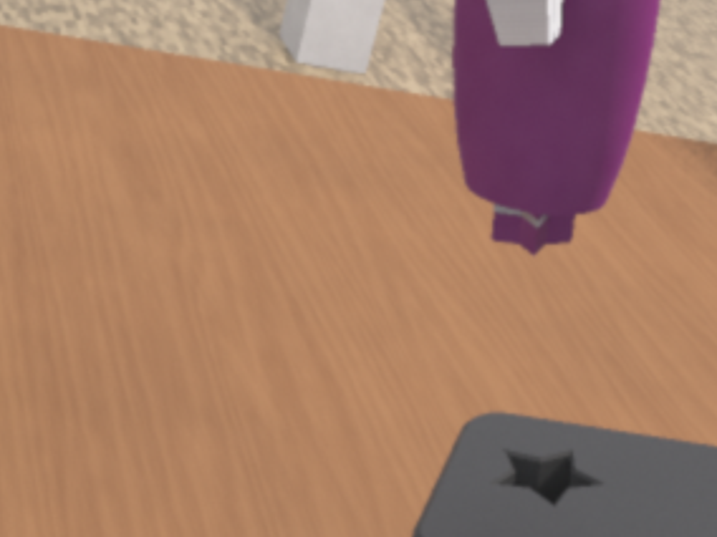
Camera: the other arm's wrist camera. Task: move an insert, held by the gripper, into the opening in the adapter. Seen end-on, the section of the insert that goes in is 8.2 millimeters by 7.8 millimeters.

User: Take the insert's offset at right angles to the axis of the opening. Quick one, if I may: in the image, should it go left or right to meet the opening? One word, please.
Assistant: right
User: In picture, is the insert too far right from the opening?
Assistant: No
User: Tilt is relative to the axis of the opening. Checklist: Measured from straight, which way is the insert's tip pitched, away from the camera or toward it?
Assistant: The tip is pitched 10° away from the camera.
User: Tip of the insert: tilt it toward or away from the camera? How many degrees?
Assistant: Toward, 10°
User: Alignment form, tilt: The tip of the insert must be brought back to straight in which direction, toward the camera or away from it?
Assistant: The tip must be brought back 10° toward the camera.
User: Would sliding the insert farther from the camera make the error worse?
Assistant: Yes
